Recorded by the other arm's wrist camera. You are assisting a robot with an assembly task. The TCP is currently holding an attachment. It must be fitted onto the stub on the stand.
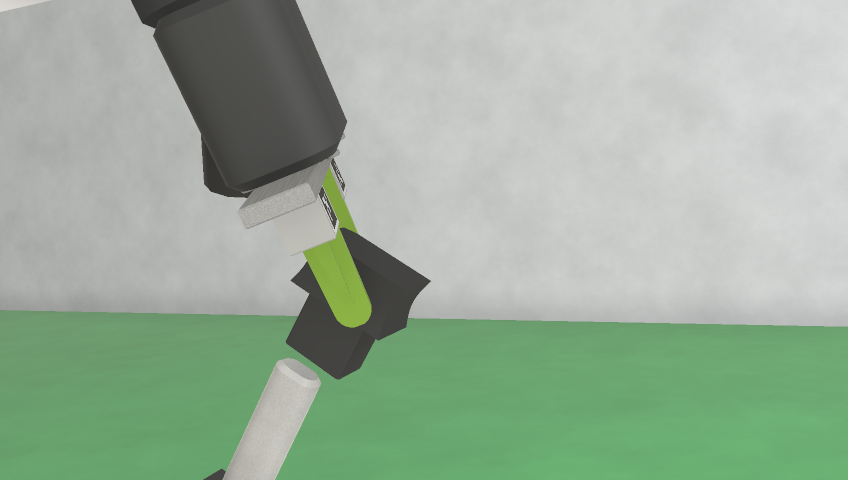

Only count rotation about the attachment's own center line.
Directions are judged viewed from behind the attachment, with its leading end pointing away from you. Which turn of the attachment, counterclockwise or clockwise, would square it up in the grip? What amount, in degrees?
27° counterclockwise

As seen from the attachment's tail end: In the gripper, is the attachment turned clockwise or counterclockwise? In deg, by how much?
27° clockwise

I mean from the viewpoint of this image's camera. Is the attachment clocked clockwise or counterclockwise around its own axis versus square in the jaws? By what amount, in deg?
27° clockwise
